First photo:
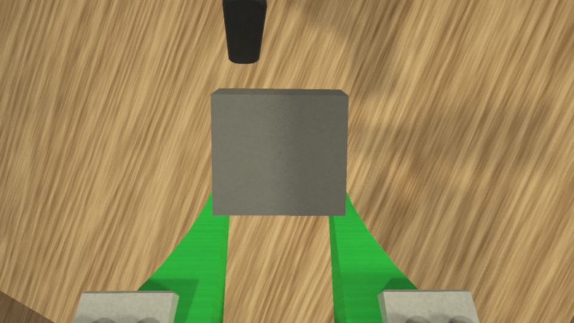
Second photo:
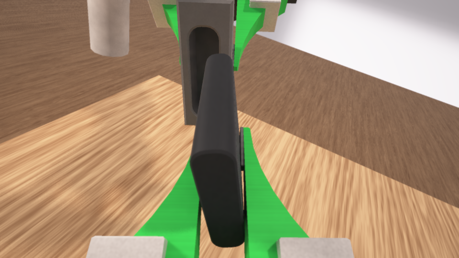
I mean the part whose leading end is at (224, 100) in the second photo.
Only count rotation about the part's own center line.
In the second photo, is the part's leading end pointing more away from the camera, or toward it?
Away
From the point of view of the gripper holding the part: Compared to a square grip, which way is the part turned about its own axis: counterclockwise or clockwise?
Counterclockwise
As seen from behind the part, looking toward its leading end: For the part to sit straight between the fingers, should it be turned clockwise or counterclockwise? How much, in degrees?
Clockwise, 7 degrees
